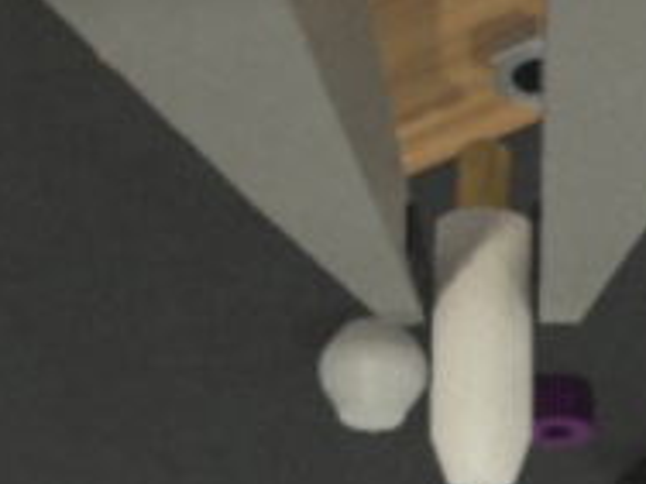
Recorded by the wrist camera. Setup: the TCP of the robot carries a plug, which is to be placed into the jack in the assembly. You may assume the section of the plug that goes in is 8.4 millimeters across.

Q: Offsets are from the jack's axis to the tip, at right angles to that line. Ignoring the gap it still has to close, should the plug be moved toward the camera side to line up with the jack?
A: Yes
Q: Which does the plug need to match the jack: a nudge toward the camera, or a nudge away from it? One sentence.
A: It needs a nudge toward the camera.
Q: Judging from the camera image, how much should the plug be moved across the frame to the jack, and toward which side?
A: 8.5 mm toward the right
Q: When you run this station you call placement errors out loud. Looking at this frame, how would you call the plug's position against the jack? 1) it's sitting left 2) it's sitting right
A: 1
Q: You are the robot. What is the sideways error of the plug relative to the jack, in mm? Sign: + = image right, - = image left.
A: -8.5 mm
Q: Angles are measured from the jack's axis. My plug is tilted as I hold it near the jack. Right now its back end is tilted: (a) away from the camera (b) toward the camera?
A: a
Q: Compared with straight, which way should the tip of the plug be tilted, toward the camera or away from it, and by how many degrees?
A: Away from the camera, 11°
